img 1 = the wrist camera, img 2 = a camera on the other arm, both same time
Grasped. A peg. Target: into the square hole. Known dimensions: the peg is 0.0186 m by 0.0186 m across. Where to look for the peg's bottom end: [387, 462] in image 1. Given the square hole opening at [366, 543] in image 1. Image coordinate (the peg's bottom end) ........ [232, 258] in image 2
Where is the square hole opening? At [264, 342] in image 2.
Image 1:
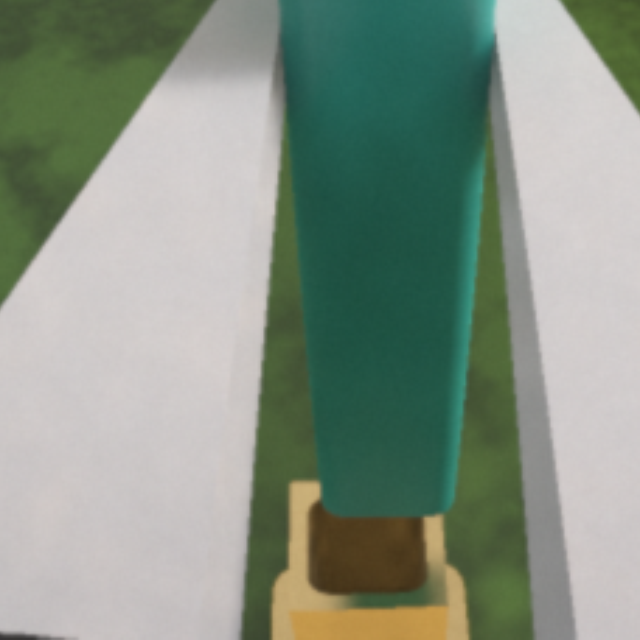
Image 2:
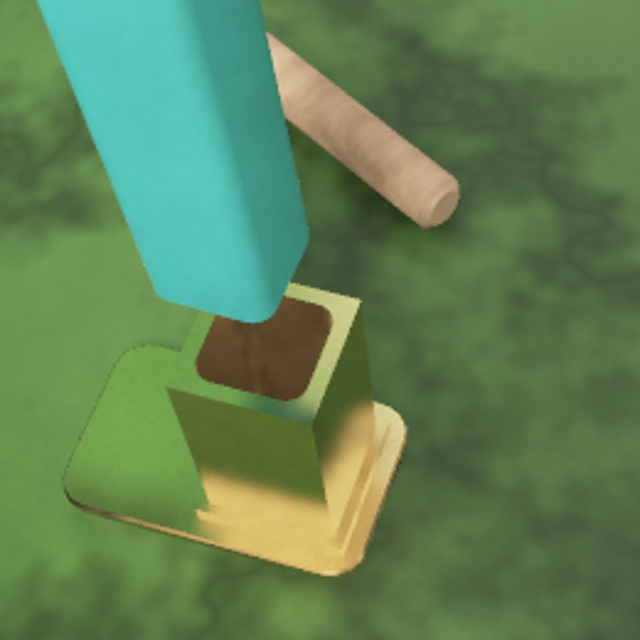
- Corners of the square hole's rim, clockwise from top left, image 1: [307, 496], [422, 493], [429, 591], [306, 595]
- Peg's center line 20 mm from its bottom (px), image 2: [202, 161]
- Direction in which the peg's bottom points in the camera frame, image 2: [0.03, 0.39, 0.92]
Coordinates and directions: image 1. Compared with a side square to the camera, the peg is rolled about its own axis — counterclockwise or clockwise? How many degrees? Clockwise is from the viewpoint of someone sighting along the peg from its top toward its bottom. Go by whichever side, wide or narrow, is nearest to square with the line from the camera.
0°
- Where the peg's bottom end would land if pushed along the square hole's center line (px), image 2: [258, 362]
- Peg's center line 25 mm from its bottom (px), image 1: [387, 368]
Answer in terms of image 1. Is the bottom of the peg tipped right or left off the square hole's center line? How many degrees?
1° left
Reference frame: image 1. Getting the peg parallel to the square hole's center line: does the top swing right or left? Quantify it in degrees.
1° left
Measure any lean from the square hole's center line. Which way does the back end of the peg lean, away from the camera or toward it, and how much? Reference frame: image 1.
Toward the camera, 2 degrees.
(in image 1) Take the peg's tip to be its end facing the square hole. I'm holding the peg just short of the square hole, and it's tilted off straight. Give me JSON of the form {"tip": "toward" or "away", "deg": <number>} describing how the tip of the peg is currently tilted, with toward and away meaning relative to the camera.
{"tip": "away", "deg": 2}
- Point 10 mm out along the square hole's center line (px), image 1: [364, 516]
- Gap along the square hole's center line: 26 mm
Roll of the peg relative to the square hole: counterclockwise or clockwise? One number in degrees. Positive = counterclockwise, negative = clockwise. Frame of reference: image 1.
-2
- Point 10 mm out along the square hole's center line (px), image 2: [255, 305]
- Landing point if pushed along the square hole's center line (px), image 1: [389, 541]
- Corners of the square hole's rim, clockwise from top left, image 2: [230, 282], [339, 309], [300, 405], [188, 376]
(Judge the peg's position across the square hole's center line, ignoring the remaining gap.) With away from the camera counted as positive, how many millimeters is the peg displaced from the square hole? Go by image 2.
-3 mm
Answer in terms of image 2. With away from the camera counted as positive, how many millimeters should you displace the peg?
3 mm
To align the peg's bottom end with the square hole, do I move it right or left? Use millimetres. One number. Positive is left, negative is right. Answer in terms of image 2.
-2
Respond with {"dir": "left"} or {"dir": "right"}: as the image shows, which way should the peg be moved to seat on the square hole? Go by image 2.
{"dir": "right"}
